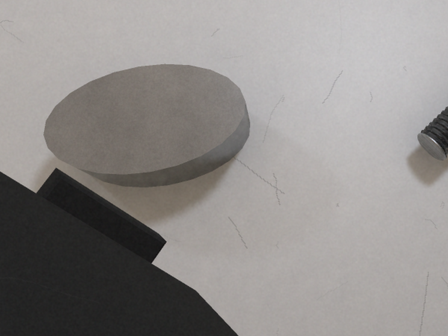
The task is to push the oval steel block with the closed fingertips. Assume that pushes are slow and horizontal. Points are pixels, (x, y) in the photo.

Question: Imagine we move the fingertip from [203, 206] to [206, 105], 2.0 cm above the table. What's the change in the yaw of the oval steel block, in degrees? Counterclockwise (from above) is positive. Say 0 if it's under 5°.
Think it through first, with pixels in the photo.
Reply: In the photo, it goes mostly up.
The center of mass is at [154, 128].
The push's line passes right of the center of mass.
Pushing up, right of the center of mass, turns it counterclockwise.
Answer: 37
